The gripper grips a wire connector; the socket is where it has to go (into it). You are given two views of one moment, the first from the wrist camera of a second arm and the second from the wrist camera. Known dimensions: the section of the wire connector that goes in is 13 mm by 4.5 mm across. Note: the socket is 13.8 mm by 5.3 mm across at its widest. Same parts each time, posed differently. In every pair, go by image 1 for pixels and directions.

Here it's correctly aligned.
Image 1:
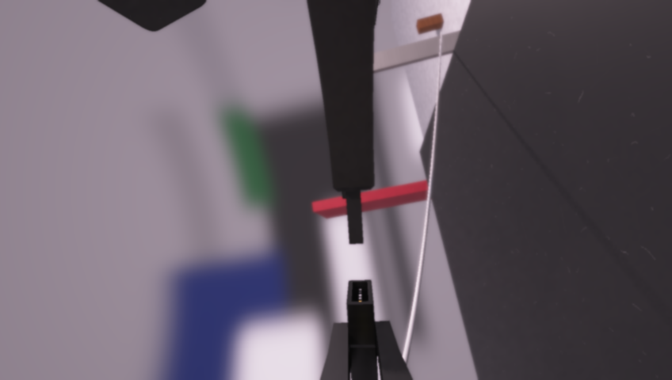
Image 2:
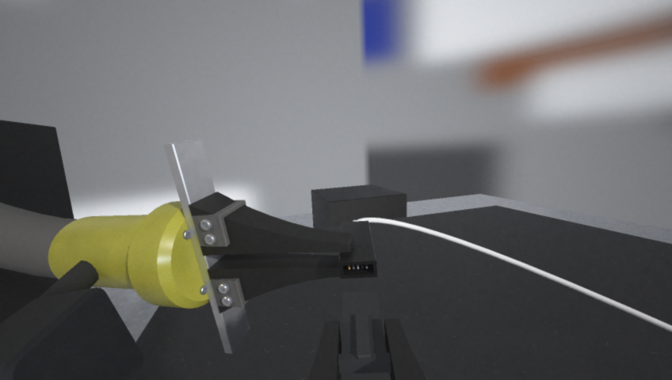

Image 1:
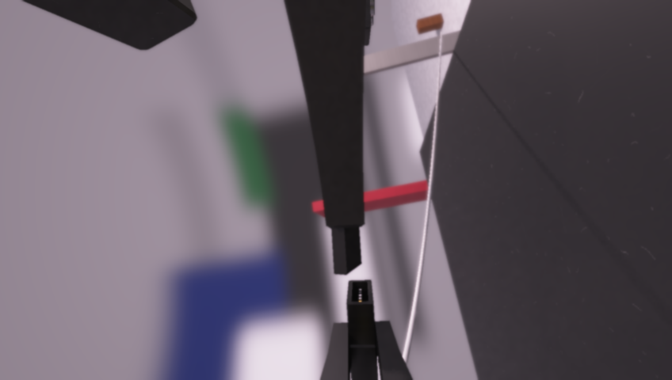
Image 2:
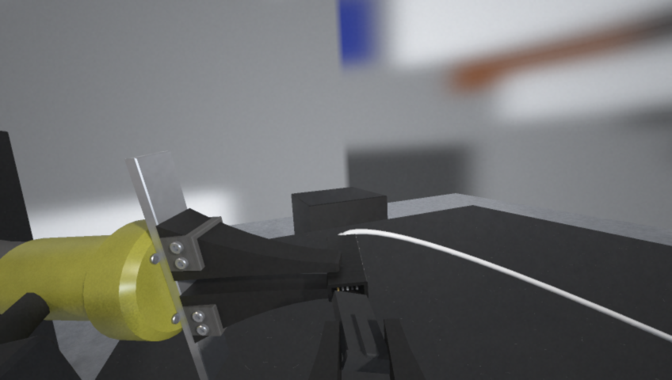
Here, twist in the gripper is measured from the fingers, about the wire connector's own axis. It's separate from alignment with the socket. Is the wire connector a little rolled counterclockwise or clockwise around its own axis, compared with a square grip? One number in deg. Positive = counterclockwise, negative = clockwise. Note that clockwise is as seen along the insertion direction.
-20.7

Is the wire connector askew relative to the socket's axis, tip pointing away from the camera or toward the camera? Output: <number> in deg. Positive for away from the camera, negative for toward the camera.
-6.4

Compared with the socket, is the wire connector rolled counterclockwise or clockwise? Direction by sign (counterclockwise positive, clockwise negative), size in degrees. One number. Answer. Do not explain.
-20.7

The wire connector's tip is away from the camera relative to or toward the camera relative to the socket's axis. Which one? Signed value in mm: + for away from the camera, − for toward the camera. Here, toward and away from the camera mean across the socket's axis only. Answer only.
0

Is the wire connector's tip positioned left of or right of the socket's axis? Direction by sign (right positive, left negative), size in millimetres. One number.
-3
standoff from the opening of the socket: 7 mm

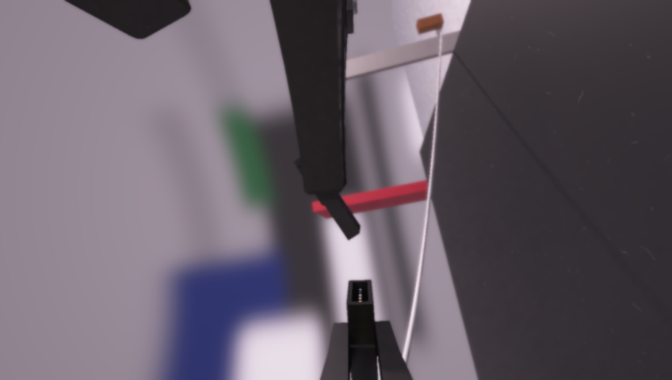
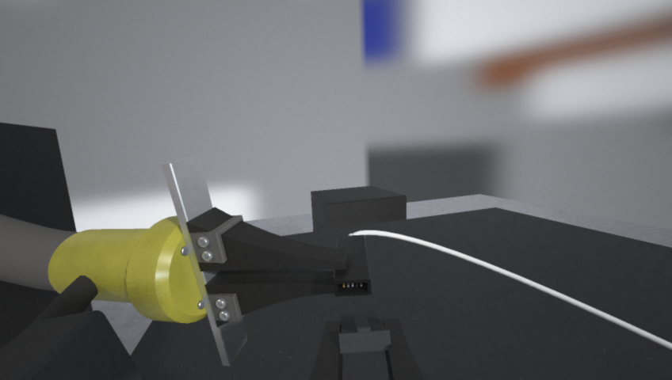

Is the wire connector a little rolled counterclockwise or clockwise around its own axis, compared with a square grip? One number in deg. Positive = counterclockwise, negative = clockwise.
1.1

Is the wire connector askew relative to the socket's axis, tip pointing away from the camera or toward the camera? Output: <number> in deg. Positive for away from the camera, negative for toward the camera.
-5.8

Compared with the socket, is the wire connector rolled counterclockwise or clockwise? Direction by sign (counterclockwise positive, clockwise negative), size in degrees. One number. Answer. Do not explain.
-0.1

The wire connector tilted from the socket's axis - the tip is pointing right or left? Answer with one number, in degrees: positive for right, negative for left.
30.4

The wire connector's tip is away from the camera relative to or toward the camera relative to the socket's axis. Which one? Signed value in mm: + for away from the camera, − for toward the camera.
2

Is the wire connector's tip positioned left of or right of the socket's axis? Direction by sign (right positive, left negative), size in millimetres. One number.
0
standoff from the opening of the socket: 19 mm

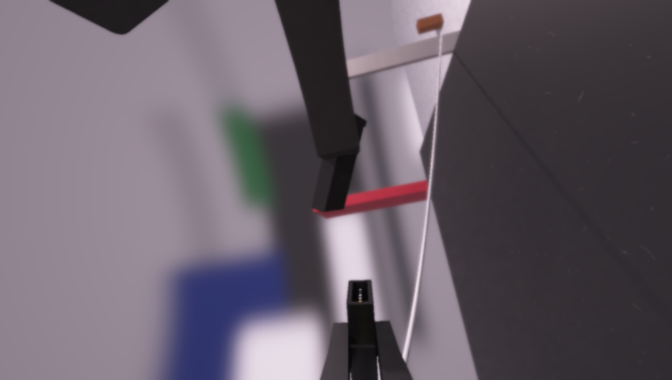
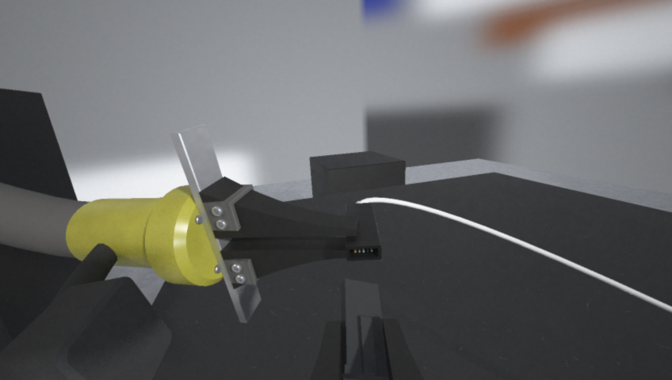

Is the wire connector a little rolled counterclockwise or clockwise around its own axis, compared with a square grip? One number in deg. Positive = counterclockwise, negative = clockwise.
-23.4

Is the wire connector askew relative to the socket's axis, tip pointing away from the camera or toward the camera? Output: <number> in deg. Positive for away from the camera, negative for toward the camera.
1.6

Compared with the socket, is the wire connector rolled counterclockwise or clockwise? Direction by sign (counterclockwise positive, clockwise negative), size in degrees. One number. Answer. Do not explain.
-23.5

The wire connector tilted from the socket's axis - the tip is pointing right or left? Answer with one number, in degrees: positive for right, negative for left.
-17.1

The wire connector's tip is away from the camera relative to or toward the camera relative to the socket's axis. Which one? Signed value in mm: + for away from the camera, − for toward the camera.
-2

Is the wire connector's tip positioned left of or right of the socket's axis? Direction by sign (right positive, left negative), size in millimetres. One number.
-8
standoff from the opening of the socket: 28 mm

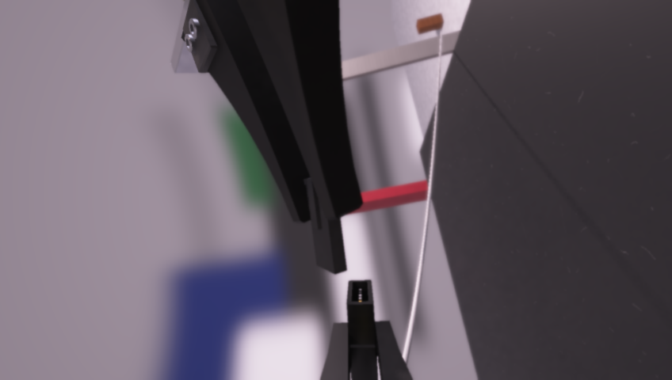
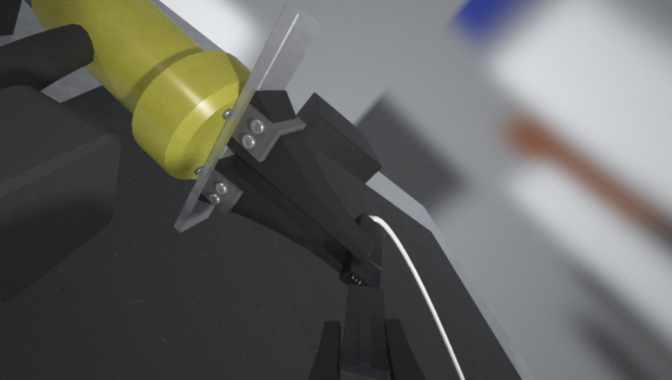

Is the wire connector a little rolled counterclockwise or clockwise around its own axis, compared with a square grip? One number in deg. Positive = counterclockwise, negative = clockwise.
-10.1

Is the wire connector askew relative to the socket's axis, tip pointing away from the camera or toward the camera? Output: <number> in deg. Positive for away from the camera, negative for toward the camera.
-3.8

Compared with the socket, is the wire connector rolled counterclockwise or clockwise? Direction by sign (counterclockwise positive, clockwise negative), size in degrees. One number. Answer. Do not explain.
34.0

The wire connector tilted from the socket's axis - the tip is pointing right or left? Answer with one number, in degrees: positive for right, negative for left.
3.3

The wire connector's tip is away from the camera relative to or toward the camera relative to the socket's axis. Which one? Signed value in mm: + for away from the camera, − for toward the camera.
-2

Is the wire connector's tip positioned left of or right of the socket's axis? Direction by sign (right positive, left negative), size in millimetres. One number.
-9
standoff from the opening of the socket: 9 mm
